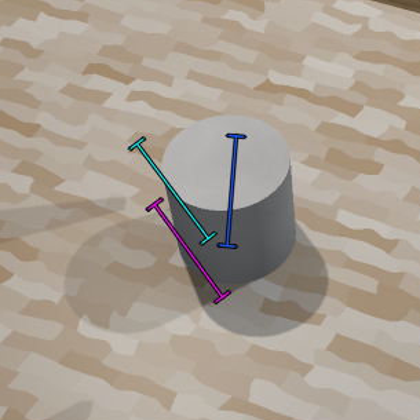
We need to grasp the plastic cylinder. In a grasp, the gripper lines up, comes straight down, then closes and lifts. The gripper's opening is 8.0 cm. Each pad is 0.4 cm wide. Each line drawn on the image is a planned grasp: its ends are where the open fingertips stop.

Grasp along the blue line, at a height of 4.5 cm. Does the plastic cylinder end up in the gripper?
Yes
